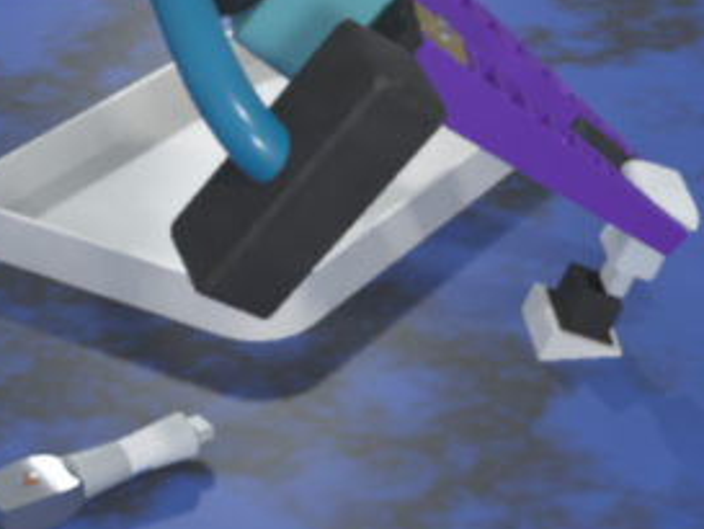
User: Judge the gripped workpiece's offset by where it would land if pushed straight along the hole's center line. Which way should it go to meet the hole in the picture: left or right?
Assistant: Left
